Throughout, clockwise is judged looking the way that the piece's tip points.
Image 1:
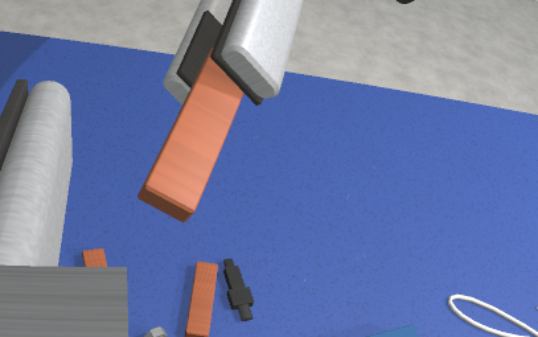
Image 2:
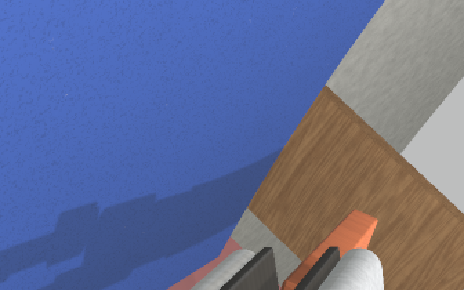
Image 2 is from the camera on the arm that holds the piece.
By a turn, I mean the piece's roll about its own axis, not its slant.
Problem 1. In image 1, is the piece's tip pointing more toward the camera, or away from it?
toward
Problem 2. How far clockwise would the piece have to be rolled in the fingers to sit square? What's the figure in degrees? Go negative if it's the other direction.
-25
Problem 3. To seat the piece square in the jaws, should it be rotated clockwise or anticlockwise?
anticlockwise
